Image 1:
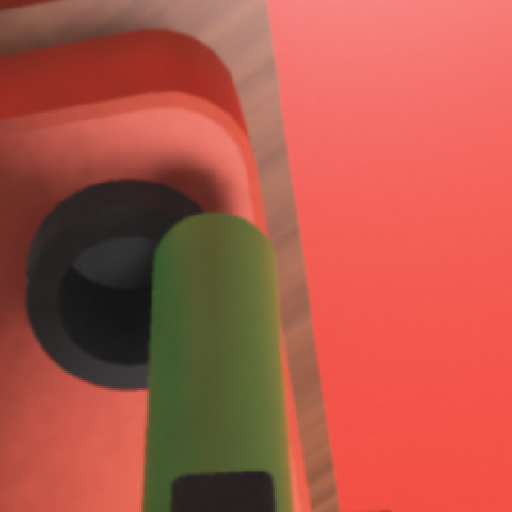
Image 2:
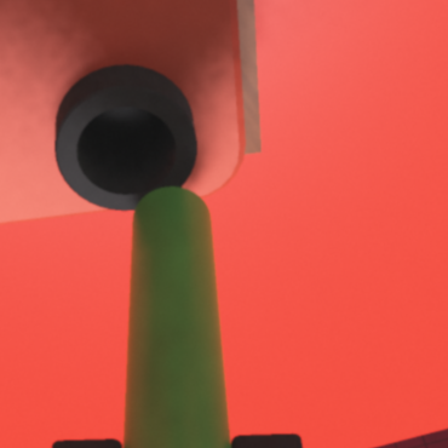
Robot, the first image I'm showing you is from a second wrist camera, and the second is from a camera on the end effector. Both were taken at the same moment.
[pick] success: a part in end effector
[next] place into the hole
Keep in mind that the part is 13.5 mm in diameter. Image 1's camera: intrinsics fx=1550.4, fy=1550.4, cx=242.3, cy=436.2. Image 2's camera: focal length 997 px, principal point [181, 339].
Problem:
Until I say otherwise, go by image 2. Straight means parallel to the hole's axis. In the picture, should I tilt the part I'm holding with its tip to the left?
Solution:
Yes
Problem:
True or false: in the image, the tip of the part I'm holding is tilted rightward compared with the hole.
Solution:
True
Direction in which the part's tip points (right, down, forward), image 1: [-0.02, -0.59, 0.81]
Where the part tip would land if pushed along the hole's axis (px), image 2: [169, 199]
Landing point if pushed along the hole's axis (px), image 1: [210, 239]
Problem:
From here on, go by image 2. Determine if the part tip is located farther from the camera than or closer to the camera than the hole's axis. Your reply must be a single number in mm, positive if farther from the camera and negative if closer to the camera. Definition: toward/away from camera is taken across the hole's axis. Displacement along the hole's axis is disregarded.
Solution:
10.3
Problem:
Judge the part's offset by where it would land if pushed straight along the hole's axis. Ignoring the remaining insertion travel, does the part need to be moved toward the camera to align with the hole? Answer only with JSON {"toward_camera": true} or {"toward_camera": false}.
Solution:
{"toward_camera": true}
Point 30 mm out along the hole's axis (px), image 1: [141, 441]
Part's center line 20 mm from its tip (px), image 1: [216, 367]
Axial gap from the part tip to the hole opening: 7.0 mm
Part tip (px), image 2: [171, 222]
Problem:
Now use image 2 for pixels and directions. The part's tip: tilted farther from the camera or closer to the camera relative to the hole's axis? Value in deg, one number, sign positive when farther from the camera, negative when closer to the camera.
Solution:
5
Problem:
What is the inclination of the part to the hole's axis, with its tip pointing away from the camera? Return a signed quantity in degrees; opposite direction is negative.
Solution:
5
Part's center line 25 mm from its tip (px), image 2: [173, 304]
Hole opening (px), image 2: [126, 152]
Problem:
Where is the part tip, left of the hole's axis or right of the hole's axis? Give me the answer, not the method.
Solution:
Right
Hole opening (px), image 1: [130, 302]
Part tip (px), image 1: [215, 266]
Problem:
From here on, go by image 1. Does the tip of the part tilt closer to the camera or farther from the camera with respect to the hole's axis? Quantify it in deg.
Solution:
3° closer
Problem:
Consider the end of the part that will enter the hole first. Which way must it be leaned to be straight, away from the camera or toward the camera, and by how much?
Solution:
Away from the camera, 3°
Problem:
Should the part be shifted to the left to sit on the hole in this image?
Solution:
Yes
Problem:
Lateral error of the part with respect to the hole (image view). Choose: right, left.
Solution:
Right
